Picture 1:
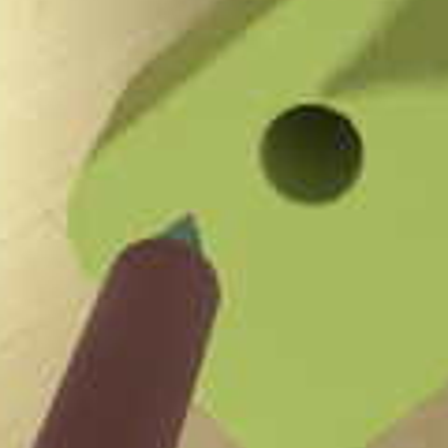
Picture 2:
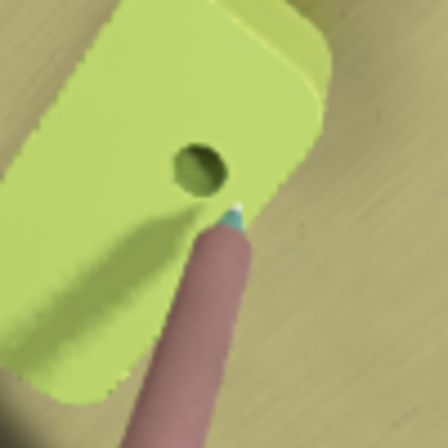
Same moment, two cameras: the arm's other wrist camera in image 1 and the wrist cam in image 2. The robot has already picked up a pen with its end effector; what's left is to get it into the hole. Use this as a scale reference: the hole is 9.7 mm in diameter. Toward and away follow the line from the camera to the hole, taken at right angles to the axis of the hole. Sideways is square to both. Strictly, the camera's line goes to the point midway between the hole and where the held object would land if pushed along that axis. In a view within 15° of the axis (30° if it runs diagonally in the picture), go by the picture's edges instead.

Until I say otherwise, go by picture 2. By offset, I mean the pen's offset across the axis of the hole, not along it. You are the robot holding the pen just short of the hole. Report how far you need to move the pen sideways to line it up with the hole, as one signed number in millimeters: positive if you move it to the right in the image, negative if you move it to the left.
-7.8 mm
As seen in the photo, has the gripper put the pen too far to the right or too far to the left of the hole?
It has put it too far to the right.
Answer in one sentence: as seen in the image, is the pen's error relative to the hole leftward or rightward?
Its error is rightward.
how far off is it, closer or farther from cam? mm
closer, 5.1 mm
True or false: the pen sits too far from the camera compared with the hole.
False
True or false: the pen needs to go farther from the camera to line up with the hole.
True
